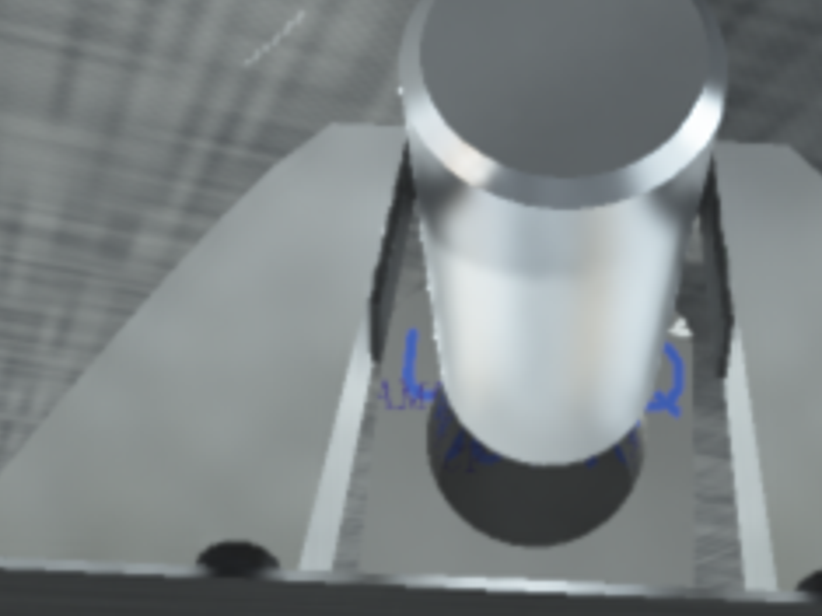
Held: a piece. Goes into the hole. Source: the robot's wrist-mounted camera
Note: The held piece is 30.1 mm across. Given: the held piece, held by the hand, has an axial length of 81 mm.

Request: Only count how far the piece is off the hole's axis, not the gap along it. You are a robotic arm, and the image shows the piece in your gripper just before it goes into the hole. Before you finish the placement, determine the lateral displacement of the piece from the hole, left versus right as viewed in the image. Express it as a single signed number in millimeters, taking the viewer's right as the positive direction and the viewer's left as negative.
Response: +1 mm
